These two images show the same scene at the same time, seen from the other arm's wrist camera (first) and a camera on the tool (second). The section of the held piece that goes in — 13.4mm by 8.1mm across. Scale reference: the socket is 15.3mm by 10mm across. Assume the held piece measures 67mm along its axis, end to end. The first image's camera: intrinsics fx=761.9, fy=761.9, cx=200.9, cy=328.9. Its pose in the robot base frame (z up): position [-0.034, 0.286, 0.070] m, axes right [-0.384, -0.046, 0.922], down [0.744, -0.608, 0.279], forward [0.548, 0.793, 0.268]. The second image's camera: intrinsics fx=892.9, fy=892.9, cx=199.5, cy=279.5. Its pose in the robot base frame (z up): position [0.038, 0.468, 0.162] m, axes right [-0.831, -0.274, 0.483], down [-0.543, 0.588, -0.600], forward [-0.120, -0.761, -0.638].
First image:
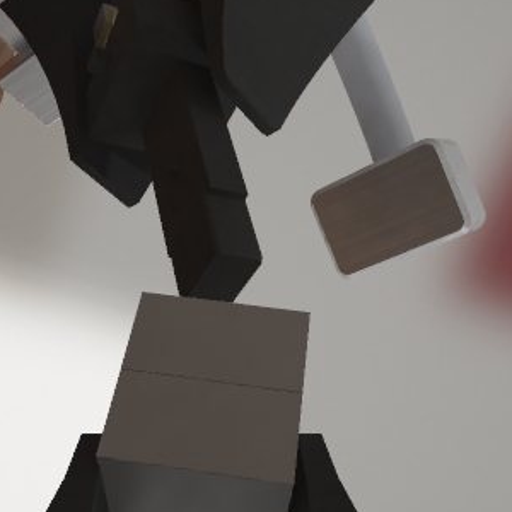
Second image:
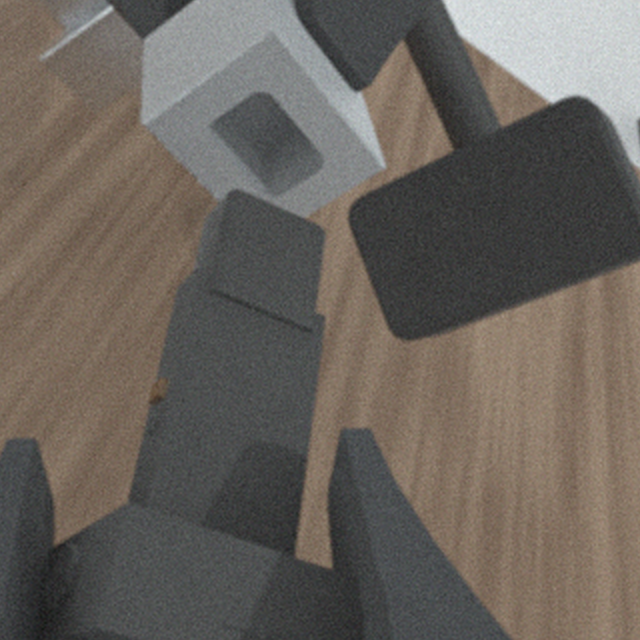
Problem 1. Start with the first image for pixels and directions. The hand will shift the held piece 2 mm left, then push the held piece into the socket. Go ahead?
No. That move goes the wrong way. Swing the held piece's tail end 20.3° right and 3.4° away from the camera, pivoting on its tip. Turn it 24.9° clockwise, as seen from its tail end. Shift the held piece 2 mm right. Then slide it straight in.
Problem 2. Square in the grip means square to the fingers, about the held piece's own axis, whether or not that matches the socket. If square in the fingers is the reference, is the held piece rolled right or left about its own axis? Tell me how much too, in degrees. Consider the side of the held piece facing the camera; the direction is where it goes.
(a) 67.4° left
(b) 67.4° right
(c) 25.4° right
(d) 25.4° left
d
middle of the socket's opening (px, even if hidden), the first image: (223, 362)
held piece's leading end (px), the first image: (221, 284)
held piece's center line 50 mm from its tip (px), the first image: (166, 70)
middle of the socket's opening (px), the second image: (266, 147)
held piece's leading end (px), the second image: (265, 223)
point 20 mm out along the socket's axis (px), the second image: (282, 242)
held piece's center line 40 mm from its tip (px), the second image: (206, 548)
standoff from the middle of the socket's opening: 14 mm
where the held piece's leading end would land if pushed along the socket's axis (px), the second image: (257, 160)
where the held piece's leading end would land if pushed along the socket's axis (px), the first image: (207, 356)
